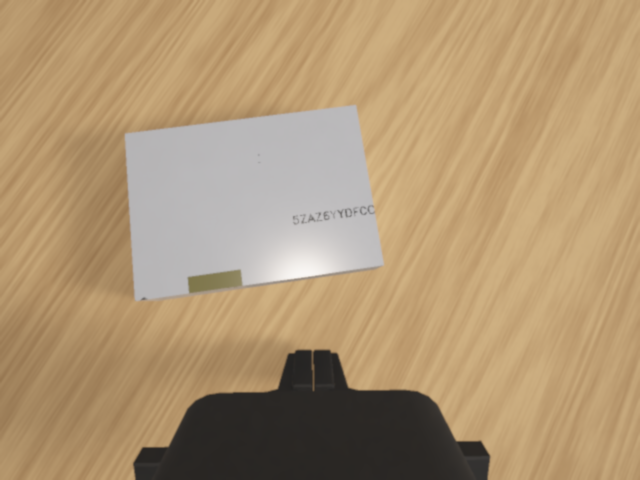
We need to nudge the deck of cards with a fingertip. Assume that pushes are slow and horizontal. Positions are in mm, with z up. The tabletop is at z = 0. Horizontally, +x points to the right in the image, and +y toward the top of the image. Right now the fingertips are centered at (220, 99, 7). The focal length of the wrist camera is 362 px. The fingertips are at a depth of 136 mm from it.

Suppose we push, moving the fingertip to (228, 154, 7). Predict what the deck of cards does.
It slides, and turns counterclockwise by about 25° (seen from above).
